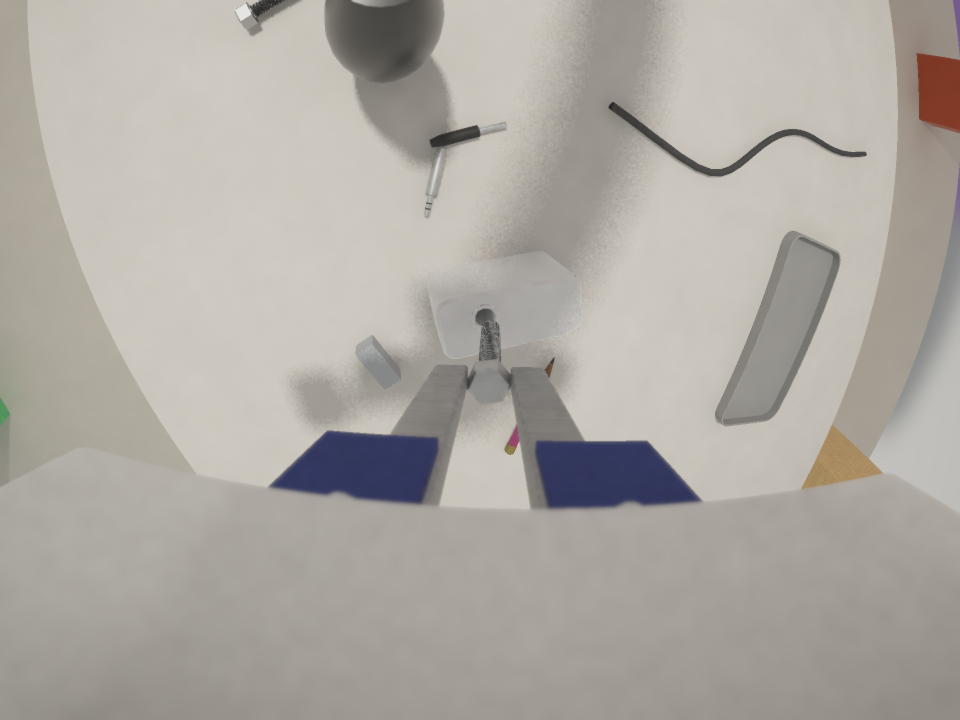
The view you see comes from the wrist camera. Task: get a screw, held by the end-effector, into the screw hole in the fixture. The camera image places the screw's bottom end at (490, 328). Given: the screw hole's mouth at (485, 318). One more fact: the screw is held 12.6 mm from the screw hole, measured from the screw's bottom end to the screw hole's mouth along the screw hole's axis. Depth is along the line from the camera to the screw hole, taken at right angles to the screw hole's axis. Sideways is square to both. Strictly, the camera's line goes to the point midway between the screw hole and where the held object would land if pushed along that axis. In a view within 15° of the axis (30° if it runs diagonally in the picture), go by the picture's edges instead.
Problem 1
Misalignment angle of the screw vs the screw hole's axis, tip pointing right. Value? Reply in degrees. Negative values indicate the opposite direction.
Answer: +10
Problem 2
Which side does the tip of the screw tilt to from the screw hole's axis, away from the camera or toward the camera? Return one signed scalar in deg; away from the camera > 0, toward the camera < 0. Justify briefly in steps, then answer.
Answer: Tip at (490, 328)
50 mm back along its center line: (489, 370)
If it were straight, that would be at (518, 379)
The difference has a component of 18.6 px toward the camera
At about 1.92 px/mm, that's 18.6 / 1.92 = 9.7 mm
Its back end leans asin(9.7 / 50) = 11° that way, so its tip points away from the camera
Answer: +11
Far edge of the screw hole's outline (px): (489, 325)
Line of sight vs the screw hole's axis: 28 degrees
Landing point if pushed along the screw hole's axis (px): (485, 318)
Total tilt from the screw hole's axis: 15 degrees
